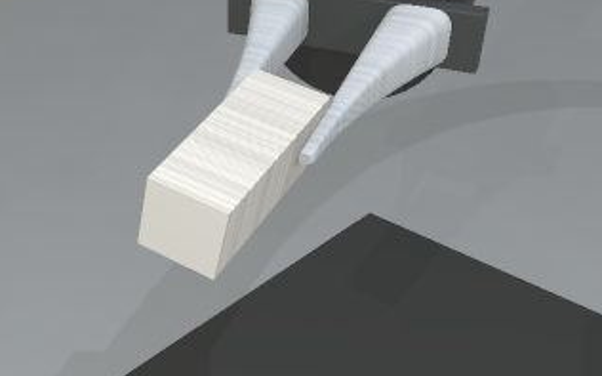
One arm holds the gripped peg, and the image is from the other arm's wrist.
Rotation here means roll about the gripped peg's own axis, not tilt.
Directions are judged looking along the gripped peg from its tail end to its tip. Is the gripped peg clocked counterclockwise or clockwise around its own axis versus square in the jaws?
Counterclockwise
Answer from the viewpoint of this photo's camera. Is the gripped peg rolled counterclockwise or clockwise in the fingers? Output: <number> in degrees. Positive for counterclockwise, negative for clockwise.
-10
